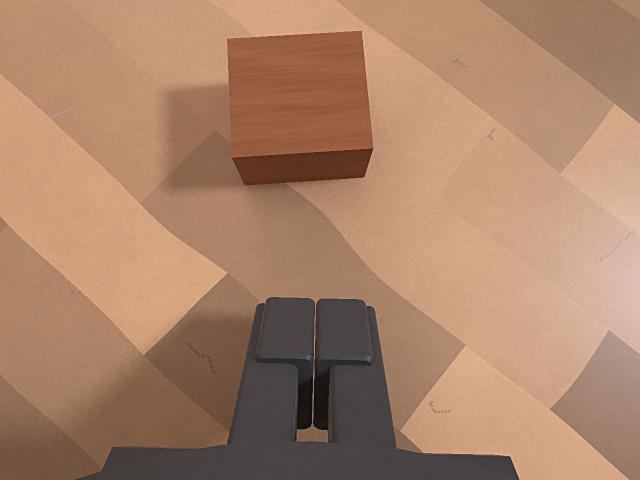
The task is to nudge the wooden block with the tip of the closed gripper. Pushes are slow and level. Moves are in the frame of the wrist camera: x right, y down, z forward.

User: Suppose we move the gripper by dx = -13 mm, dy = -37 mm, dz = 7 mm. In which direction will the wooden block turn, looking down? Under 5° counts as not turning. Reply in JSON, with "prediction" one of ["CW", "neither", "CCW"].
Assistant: {"prediction": "CW"}

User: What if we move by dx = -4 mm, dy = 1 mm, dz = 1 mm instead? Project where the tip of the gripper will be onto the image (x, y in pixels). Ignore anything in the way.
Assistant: (295, 336)

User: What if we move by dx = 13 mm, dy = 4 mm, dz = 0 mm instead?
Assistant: (383, 354)
